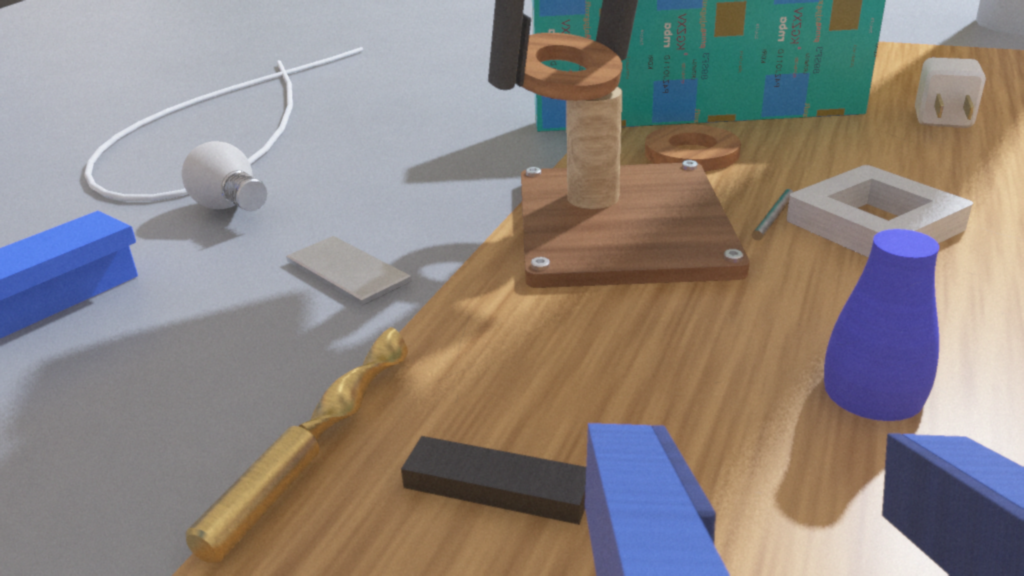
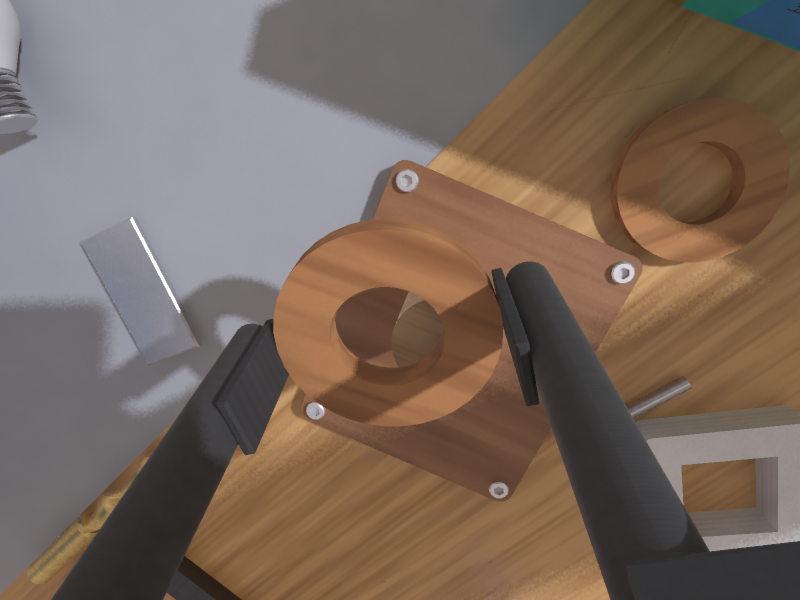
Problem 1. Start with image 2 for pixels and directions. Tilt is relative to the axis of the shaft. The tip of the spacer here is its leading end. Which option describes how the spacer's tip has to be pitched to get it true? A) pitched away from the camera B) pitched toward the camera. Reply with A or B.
A
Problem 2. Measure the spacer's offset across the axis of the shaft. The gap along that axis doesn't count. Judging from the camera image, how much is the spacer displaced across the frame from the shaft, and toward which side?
11.3 mm toward the left
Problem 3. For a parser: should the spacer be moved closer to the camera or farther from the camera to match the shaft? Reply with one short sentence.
It should be moved farther from the camera.
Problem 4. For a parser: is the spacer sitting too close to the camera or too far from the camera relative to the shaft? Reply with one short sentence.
It is too close to the camera.
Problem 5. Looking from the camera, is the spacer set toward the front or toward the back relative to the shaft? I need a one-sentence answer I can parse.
It is set toward the front.
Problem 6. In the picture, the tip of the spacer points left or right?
left
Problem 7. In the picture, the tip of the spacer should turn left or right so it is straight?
right
